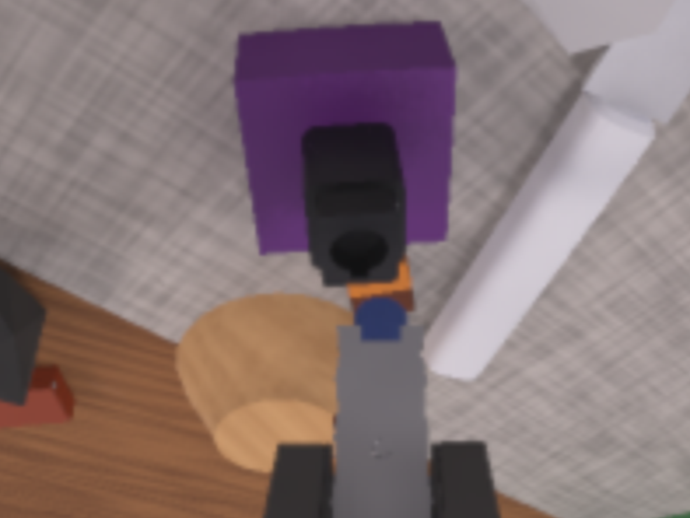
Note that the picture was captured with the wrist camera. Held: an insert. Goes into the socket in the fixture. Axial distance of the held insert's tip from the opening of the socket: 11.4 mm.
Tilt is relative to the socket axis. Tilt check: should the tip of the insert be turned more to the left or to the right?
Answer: left

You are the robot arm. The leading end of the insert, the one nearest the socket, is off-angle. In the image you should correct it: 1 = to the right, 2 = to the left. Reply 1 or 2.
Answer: 2

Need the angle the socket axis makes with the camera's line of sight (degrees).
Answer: 42.8

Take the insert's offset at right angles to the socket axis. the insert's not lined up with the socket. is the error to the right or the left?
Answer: to the right

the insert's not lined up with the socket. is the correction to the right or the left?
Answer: to the left

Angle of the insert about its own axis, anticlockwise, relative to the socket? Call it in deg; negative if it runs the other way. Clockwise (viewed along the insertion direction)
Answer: 0.0

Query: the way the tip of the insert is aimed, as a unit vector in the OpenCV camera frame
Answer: [0.01, -0.82, 0.58]

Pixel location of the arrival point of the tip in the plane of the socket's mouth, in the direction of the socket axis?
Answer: [374, 265]

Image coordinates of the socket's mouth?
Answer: [359, 251]

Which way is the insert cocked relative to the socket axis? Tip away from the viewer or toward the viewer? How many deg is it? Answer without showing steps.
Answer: 3.5° toward

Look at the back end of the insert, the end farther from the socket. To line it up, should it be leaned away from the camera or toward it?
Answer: Toward it

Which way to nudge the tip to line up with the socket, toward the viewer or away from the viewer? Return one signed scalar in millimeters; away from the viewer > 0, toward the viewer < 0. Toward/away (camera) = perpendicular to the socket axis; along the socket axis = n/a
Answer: -4

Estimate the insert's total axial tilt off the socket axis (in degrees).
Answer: 6.2
